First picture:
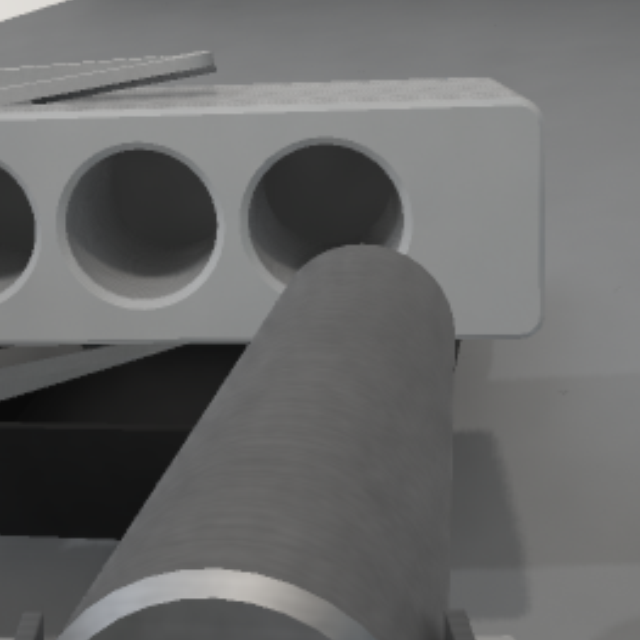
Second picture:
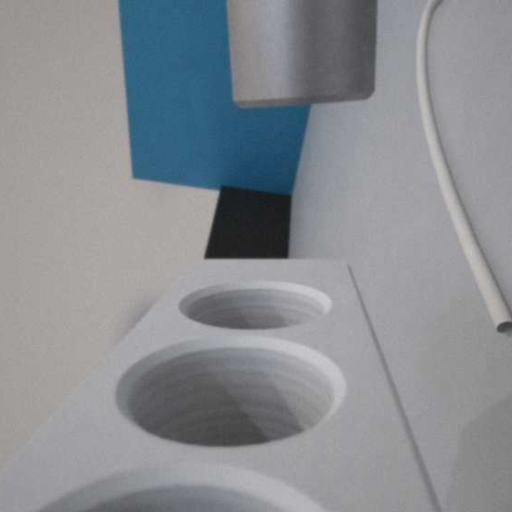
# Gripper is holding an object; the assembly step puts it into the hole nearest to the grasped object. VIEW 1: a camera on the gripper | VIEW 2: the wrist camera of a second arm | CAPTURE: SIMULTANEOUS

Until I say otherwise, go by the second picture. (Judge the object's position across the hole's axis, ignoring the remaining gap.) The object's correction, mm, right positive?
-8.2 mm
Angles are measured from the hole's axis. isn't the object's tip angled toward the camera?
no
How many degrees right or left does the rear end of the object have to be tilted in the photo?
2° right.
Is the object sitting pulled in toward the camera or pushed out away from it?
Pushed out away from the camera, 4.6 mm.
